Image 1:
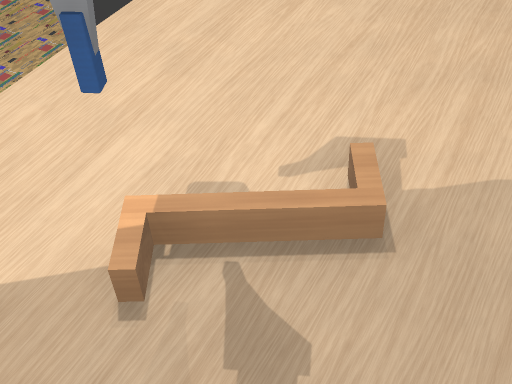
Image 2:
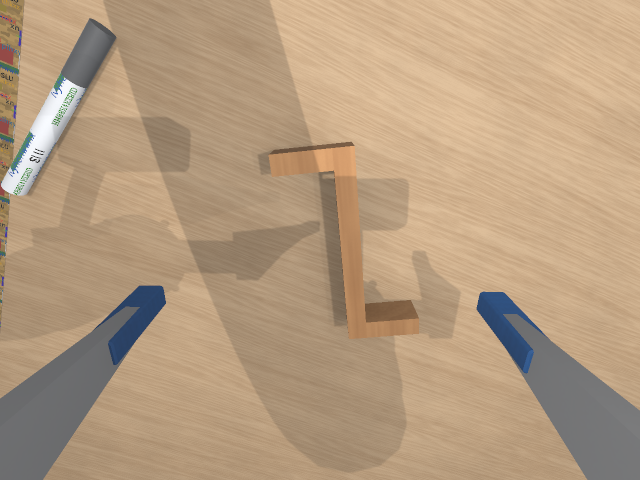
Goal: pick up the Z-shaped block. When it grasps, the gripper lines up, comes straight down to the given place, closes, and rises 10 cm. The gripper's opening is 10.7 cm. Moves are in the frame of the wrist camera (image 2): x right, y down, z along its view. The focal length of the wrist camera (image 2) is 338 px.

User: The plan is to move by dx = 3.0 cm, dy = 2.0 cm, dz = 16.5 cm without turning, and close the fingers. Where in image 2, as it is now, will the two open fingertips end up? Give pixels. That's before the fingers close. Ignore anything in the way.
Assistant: [291, 286] and [420, 289]

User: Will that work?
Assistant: Yes
